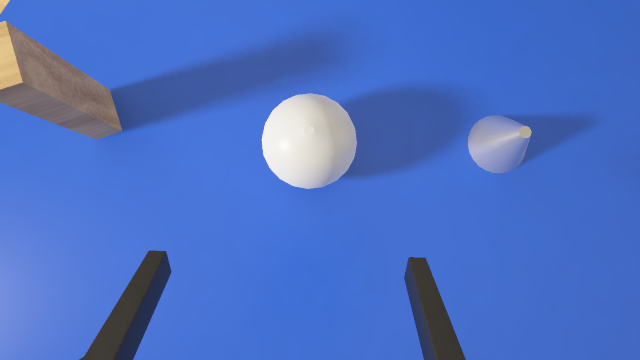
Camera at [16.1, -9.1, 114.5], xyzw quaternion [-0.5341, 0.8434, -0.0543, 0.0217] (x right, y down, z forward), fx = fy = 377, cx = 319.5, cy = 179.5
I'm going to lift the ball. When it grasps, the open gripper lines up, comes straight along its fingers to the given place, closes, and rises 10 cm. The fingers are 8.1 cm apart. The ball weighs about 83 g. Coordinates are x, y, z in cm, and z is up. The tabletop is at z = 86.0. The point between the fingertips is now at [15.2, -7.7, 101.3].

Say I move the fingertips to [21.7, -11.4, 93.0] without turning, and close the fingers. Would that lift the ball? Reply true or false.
false

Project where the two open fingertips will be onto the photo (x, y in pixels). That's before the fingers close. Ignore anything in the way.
[237, 116] and [375, 120]

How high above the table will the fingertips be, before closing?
7.0 cm

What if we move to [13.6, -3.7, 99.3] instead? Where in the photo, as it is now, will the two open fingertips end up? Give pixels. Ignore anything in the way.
[105, 340] and [318, 344]

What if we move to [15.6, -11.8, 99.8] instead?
[275, 201] and [483, 207]

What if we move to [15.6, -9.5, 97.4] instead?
[234, 227] and [414, 232]
